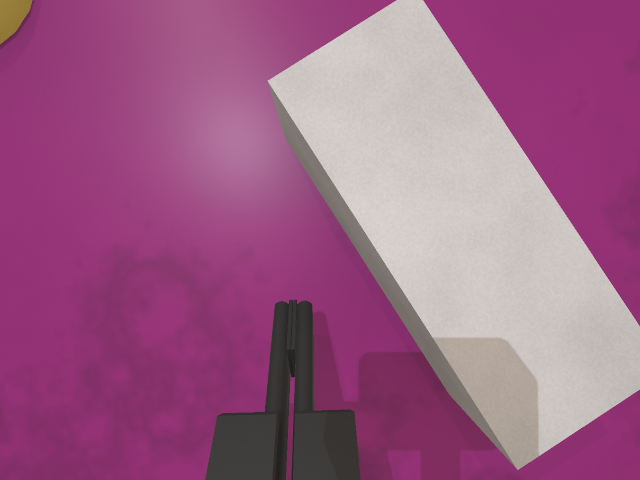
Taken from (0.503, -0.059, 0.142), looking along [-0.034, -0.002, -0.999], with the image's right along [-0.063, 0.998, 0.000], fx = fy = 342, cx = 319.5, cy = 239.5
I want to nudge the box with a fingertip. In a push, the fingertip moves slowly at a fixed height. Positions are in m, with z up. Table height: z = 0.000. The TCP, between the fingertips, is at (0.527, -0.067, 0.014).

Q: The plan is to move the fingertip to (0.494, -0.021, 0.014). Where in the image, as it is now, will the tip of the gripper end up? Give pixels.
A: (422, 234)

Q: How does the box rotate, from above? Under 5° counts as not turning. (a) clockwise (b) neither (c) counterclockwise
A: b
